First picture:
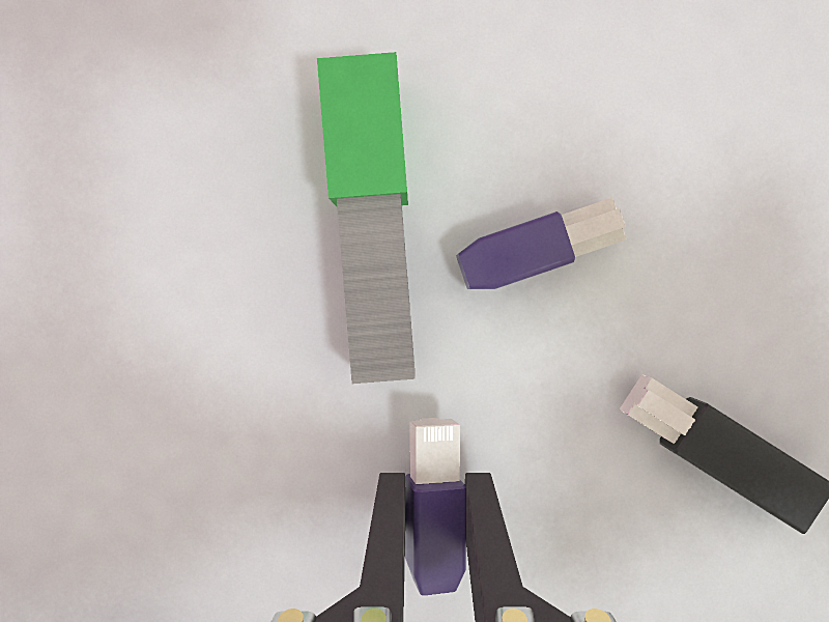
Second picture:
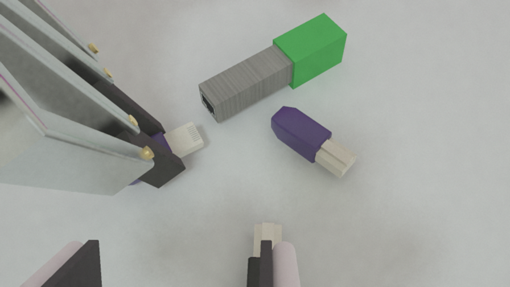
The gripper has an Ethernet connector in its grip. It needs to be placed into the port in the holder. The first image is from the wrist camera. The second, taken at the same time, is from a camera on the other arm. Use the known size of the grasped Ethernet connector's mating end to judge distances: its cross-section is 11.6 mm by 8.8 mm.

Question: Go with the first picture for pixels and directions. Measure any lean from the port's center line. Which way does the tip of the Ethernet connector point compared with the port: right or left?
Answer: Right
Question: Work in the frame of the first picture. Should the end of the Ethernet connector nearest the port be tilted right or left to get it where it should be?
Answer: left
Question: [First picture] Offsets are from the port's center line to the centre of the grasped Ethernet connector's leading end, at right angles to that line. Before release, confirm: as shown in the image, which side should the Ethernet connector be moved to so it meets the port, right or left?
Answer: Left
